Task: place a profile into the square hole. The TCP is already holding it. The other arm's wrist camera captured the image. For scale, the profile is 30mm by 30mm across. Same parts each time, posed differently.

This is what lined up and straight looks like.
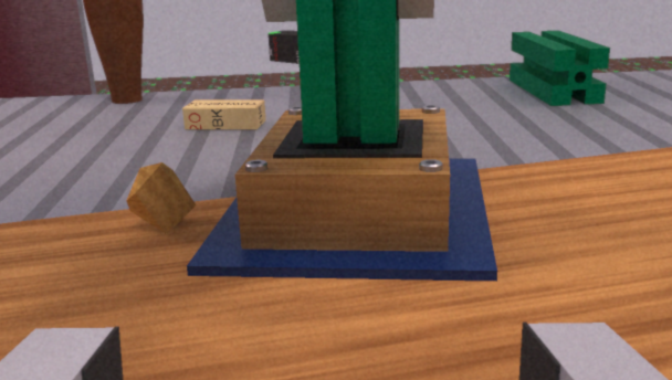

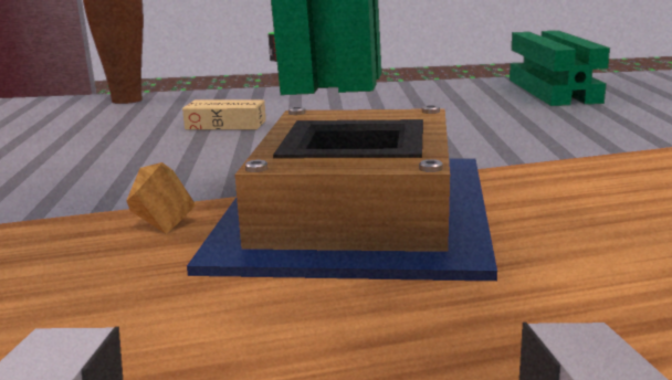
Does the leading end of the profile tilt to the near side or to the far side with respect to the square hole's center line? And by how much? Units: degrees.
0°

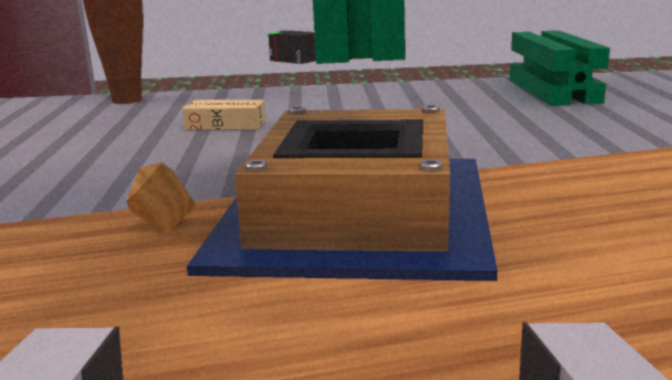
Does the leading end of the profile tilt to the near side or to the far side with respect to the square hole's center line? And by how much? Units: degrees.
Near side, 2°

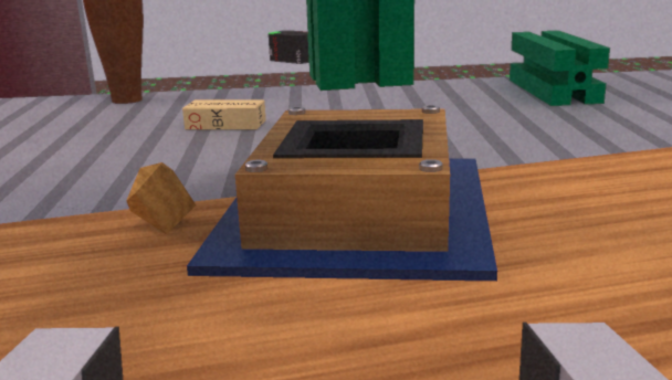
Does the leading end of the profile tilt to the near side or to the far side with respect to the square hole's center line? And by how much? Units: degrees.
0°
